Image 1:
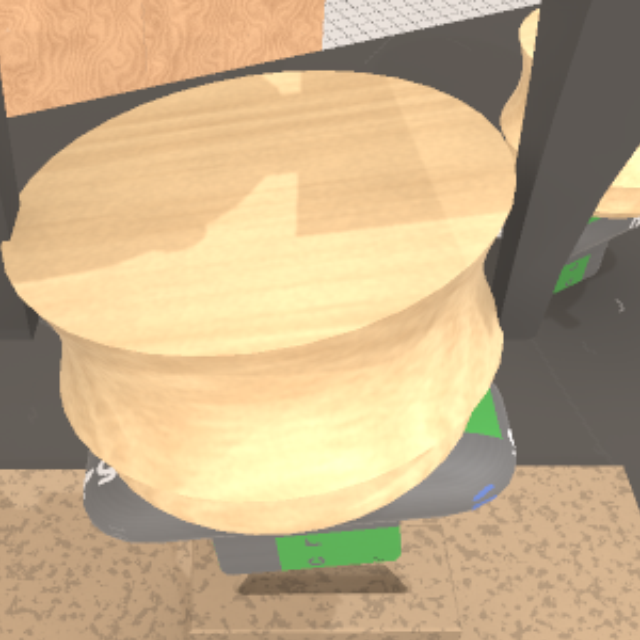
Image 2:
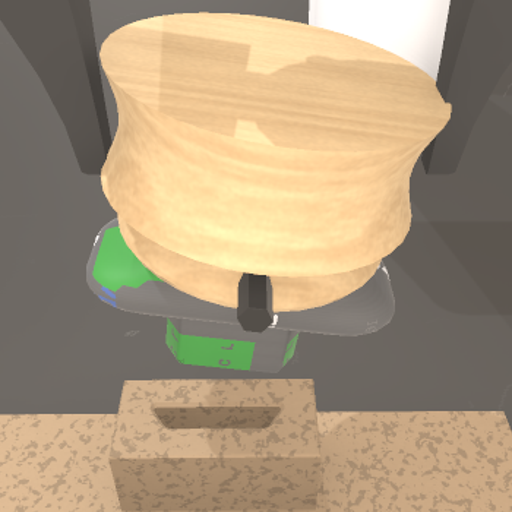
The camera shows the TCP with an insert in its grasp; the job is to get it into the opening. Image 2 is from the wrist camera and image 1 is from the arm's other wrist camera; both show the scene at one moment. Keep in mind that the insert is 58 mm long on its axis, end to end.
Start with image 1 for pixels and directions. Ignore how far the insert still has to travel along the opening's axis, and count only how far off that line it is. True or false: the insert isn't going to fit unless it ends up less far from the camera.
False
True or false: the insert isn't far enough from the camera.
True
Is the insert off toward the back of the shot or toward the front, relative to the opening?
Toward the front
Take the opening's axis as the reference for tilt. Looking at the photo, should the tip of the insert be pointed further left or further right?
It should be pointed further left.
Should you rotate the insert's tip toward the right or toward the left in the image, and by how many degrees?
Toward the left, 9°
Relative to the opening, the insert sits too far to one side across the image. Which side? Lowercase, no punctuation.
left
